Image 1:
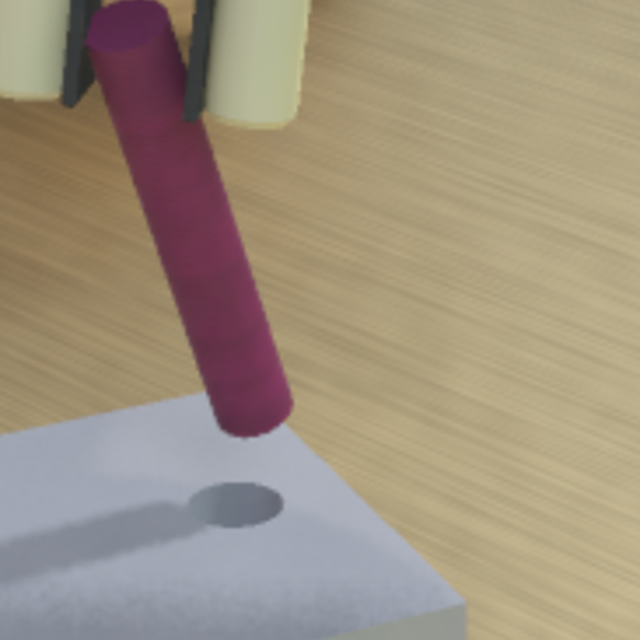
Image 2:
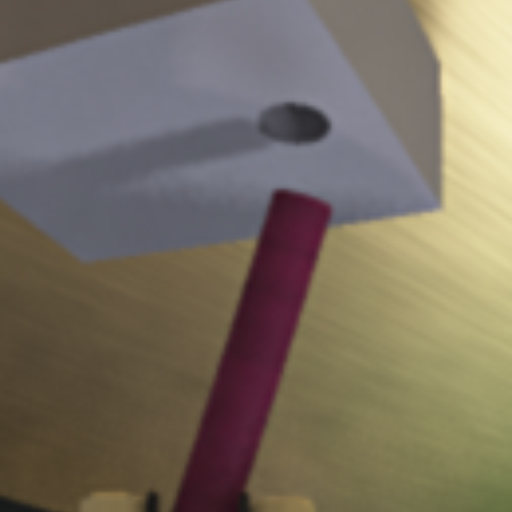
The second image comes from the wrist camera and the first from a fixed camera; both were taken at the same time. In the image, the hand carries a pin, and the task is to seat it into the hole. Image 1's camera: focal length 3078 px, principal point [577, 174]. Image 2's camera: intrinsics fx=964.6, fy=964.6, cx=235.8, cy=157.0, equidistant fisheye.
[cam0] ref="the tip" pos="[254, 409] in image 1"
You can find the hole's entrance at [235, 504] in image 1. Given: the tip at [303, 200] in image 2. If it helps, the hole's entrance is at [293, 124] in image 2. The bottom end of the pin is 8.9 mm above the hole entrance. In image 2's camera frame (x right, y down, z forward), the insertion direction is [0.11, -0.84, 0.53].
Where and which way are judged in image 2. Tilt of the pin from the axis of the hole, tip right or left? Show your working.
Tip at [303, 200]
30 mm back along its center line: [215, 480]
If it were straight, that would be at [276, 487]
The difference has a component of 64.4 px left
At about 10.53 px/mm, that's 64.4 / 10.53 = 6.1 mm
Its back end leans asin(6.1 / 30) = 12° that way, so its tip points right
So: right
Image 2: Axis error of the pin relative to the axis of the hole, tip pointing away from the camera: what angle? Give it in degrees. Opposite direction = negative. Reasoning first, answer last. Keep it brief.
If it were straight, the pin would be seen about 60° from end-on
It's seen about 79° from end-on
Its back end leans 79 - 60 = 19° farther from the camera, so its tip points closer to the camera
So: -19
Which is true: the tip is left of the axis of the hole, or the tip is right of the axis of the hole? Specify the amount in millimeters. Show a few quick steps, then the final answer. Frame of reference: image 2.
Tip at [303, 200], hole at [293, 124]
Gap along the axis ≈ 8.9 mm
Pushed straight in, it lands at [309, 128]
Its miss has a component of 15.5 px right
Scale that way ≈ 9.28 px/mm
Offset = 15.5 / 9.28 = 1.7 mm
So: 1.7 mm right
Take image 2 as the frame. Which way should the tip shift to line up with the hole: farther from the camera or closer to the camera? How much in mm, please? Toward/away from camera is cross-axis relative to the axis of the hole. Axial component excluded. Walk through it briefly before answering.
Image 2: tip at [303, 200], hole at [293, 124]
Image 1: tip at [254, 409], hole at [235, 504]
Let g be the gap along the axis, d the offset away from image 2's camera, and s the offset to the right in image 2
s ≈ 1.7 mm
In image 2 it looks 7.6 mm out along the axis: 0.83 g + 0.56 d - 0.01 s = 7.6
In image 1 it looks 7.6 mm out along the axis: 0.88 g - 0.47 d - 0.04 s = 7.6
Solving: g = 8.9 mm, d = 0.4 mm
So: 0.4 mm closer
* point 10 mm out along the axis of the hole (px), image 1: [234, 395]
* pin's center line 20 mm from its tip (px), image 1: [193, 227]
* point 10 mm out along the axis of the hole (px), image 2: [286, 205]
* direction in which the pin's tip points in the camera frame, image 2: [0.30, -0.93, 0.22]
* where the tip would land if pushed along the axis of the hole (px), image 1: [256, 507]
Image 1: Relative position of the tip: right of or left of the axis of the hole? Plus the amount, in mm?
1.6 mm right
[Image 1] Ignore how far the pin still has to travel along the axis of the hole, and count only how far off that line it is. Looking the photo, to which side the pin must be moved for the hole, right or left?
Left
